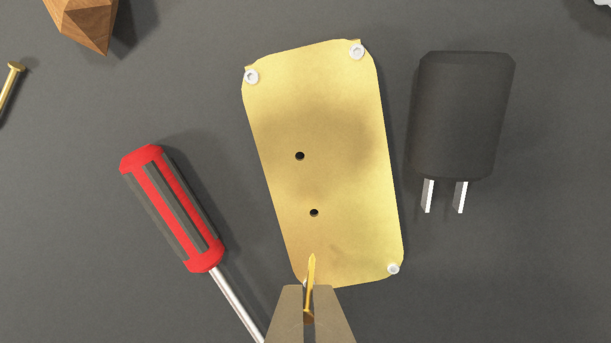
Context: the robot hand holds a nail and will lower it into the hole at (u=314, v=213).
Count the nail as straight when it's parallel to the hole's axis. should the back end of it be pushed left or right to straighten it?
right
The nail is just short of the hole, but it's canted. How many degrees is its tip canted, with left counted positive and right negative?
-4.0°
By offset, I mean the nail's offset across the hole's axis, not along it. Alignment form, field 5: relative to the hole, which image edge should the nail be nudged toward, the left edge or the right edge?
Right edge
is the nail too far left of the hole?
yes
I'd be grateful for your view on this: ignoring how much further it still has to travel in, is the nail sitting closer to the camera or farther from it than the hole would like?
farther
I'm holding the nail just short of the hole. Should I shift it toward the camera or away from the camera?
I should shift it toward the camera.
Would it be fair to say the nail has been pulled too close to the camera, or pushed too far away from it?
pushed
